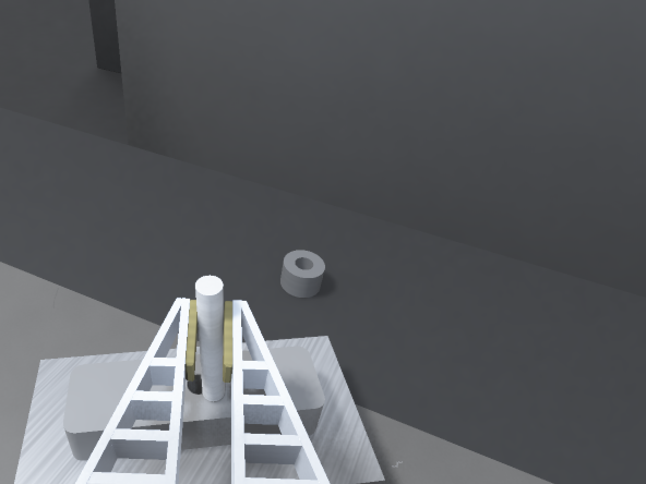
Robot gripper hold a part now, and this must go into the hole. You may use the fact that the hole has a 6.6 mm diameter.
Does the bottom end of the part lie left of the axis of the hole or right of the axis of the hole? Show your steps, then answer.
Leading end at [213, 391], hole at [198, 383]
Gap along the axis ≈ 1.3 mm
Pushed straight in, it lands at [213, 393]
Its miss has a component of 15.1 px right
Scale that way ≈ 3.43 px/mm
Offset = 15.1 / 3.43 = 4.4 mm
Answer: Right
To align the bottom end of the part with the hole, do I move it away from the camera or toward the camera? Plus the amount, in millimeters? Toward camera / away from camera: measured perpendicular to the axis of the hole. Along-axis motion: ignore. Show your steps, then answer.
Leading end at [213, 391], hole at [198, 383]
Gap along the axis ≈ 1.3 mm
Pushed straight in, it lands at [213, 393]
Its miss has a component of 9.5 px toward the camera
Scale that way ≈ 3.1 px/mm
Offset = 9.5 / 3.1 = 3.1 mm
Answer: Away, 3.1 mm
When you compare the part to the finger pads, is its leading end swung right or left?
Right
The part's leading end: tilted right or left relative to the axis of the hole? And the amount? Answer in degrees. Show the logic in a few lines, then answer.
Leading end at [213, 391]
30 mm back along its center line: [210, 322]
If it were straight, that would be at [216, 322]
The difference has a component of 6.2 px left
At about 4.04 px/mm, that's 6.2 / 4.04 = 1.5 mm
Its top leans asin(1.5 / 30) = 3° that way, so its leading end points right
Answer: Right, 3°
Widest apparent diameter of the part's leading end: 22 px
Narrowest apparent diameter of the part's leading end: 20 px
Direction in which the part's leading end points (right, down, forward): [0.02, 0.80, 0.60]
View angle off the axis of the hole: 33°
